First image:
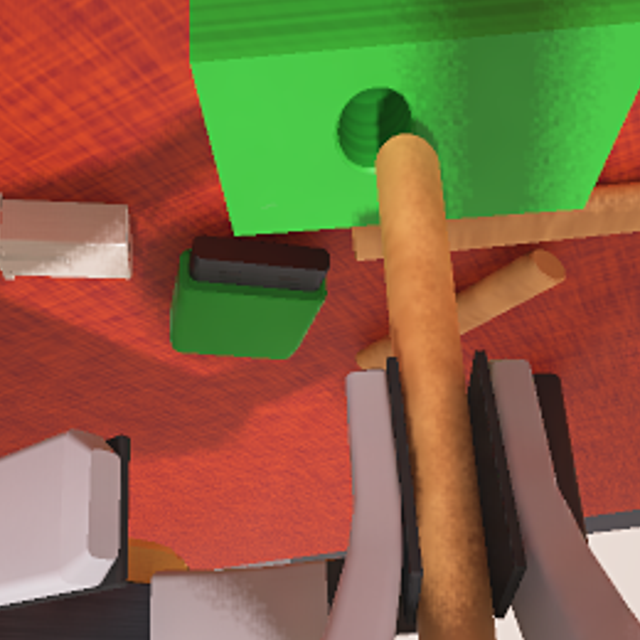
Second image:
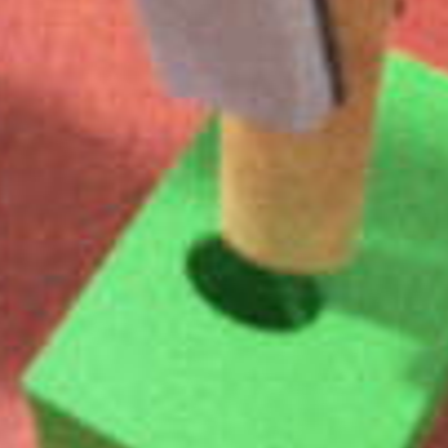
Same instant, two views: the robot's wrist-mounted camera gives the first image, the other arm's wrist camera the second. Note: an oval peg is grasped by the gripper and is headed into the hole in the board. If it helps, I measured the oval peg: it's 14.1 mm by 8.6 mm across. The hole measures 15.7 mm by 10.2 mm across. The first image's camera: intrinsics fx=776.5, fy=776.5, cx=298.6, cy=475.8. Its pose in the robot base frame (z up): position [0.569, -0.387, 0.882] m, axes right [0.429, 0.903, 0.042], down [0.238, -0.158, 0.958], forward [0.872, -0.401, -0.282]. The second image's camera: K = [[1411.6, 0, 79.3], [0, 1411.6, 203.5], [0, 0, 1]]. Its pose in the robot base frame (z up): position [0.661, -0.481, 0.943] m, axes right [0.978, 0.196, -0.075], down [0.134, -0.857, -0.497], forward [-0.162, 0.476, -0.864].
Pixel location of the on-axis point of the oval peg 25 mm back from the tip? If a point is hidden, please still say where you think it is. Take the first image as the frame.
(424, 329)
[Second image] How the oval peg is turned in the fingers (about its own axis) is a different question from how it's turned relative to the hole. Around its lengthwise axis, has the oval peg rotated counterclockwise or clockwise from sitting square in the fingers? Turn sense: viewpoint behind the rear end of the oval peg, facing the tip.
counterclockwise
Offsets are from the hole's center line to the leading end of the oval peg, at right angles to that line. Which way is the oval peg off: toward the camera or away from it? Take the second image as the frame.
Away from the camera, 3.2 mm.
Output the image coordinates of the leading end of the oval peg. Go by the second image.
(287, 236)
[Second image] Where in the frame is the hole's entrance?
(254, 280)
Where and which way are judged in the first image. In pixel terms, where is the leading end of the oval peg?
(407, 166)
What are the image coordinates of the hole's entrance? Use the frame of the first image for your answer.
(374, 133)
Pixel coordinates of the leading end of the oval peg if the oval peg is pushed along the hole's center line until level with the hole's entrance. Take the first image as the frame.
(404, 138)
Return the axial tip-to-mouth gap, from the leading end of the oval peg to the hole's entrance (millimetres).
4.6
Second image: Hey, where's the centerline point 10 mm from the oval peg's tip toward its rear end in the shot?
(291, 187)
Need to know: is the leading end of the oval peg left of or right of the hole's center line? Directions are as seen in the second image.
right
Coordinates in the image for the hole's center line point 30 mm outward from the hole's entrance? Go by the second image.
(265, 127)
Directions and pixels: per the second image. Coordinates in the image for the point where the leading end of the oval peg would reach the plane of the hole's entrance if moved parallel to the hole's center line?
(285, 257)
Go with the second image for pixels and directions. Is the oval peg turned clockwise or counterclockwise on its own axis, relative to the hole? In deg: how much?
12° counterclockwise
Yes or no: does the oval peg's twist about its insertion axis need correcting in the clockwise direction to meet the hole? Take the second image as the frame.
Yes
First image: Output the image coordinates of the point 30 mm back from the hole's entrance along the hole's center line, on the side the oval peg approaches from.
(391, 331)
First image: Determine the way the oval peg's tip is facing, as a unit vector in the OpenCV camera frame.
[-0.05, -0.95, 0.30]
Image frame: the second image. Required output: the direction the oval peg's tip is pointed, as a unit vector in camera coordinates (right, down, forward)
[0.09, 0.51, 0.86]
